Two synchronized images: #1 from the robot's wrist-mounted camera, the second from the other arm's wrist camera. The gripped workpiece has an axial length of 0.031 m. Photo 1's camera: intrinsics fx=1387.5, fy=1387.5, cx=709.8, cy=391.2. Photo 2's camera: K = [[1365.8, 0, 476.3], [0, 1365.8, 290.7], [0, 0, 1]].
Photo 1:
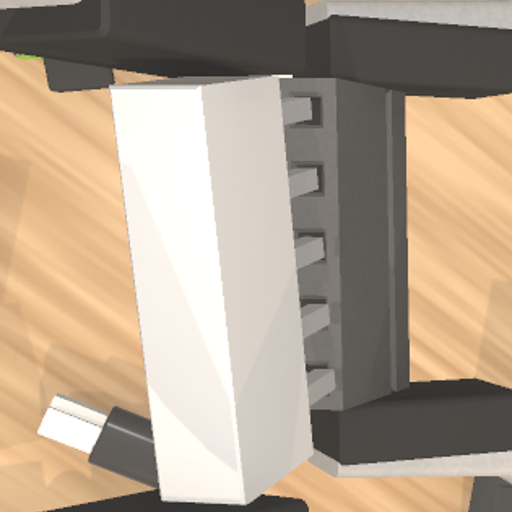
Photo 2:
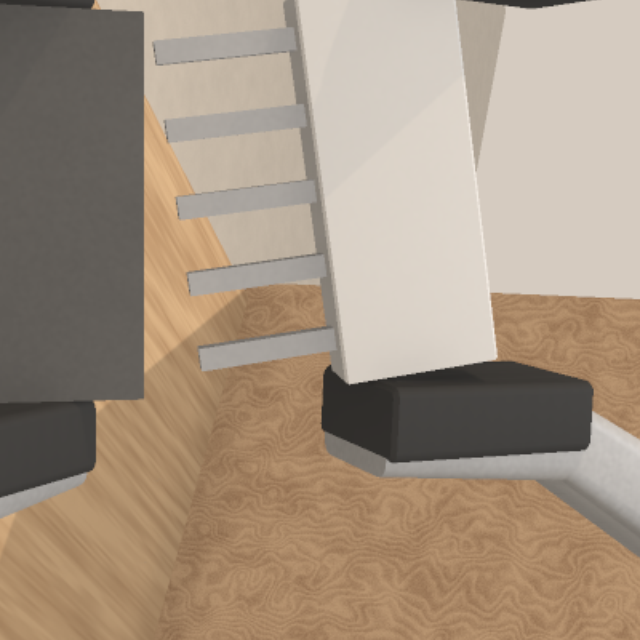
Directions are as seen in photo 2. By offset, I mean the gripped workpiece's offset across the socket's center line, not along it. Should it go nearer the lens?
No

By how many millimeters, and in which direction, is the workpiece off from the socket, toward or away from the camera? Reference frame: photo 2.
2 mm toward the camera

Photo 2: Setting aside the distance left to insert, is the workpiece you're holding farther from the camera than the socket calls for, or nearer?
Nearer

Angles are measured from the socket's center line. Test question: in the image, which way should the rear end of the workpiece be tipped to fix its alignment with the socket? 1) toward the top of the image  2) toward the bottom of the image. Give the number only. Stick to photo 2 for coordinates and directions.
2

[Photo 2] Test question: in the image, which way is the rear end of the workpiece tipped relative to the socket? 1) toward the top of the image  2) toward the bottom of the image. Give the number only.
1

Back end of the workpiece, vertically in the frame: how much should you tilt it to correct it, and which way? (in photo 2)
8°, down
